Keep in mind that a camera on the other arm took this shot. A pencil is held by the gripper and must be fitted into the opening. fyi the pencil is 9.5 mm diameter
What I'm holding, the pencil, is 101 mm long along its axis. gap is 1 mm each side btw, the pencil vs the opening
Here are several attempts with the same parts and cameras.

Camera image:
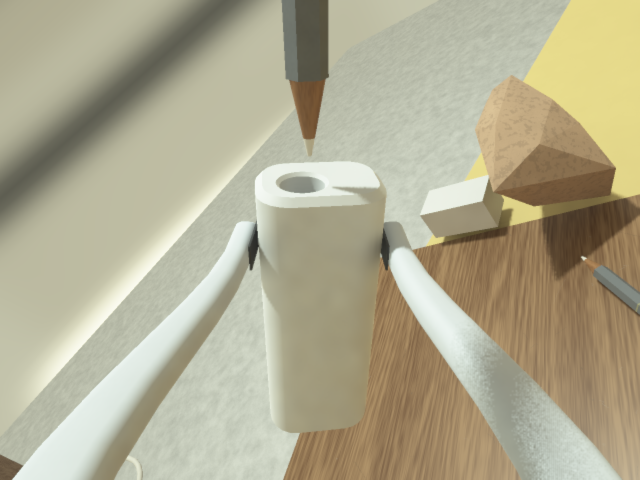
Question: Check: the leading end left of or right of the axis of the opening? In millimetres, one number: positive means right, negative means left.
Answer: 2
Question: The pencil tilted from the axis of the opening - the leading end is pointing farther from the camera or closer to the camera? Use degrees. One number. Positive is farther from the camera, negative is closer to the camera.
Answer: -2
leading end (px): (309, 155)
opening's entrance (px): (302, 181)
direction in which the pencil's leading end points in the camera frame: [0.02, 0.87, 0.49]

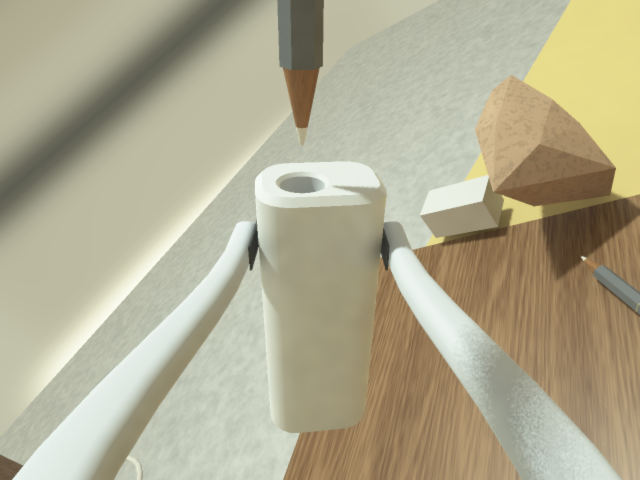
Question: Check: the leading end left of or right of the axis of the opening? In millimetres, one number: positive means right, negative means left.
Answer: 0
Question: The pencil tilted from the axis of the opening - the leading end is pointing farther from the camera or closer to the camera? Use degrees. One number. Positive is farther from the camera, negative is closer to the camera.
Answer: 0
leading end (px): (302, 144)
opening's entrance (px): (302, 181)
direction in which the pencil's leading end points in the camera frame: [-0.01, 0.86, 0.52]

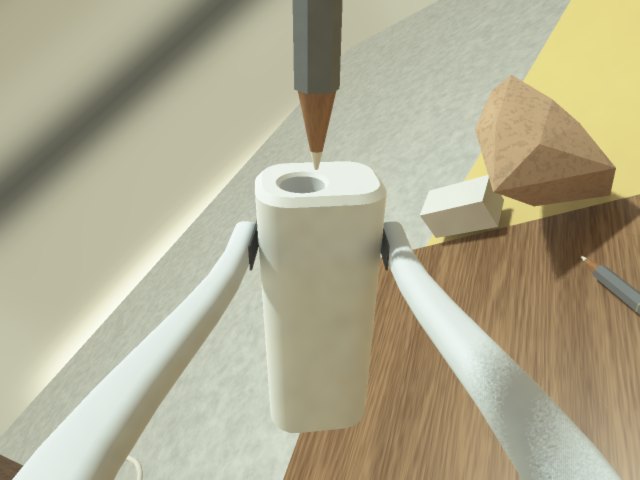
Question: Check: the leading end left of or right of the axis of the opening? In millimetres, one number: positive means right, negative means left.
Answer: 3
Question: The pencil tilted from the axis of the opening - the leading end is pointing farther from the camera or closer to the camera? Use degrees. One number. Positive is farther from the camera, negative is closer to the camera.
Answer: 0
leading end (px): (316, 169)
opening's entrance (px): (302, 181)
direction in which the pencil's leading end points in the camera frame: [-0.01, 0.86, 0.52]

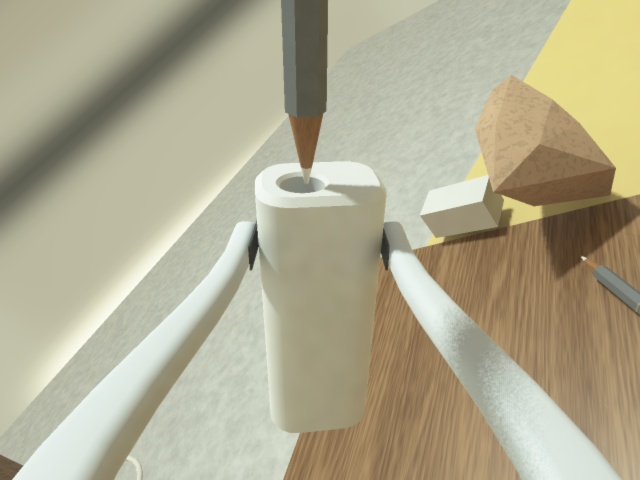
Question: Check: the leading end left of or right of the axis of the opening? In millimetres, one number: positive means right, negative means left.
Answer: 1
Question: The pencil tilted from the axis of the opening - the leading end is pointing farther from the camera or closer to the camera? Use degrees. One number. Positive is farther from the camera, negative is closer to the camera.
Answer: 1
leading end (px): (306, 183)
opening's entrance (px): (302, 181)
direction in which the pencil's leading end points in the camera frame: [-0.01, 0.85, 0.53]

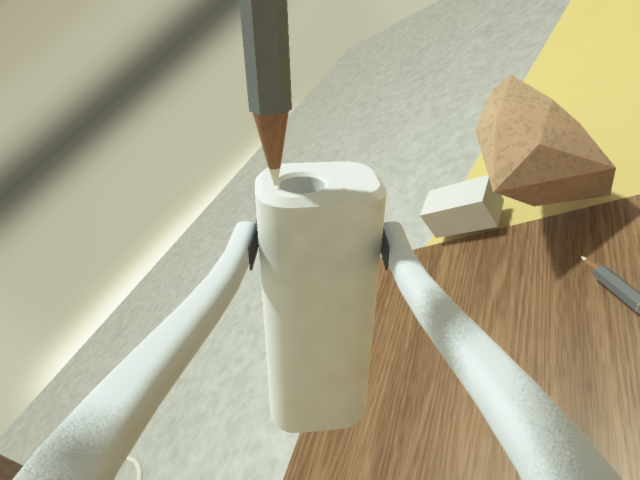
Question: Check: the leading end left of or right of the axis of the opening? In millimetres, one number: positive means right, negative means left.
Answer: -7
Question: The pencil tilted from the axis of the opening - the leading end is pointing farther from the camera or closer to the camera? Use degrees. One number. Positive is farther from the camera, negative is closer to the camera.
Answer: -3
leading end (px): (275, 184)
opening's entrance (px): (302, 181)
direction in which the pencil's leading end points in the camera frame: [0.02, 0.88, 0.48]
